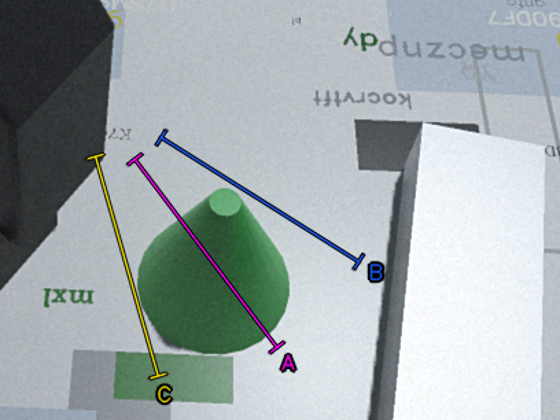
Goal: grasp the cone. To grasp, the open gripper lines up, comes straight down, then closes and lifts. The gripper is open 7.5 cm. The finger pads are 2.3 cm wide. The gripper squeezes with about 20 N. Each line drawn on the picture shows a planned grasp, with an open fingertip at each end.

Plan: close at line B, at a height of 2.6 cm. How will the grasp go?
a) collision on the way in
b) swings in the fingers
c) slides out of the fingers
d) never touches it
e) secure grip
c
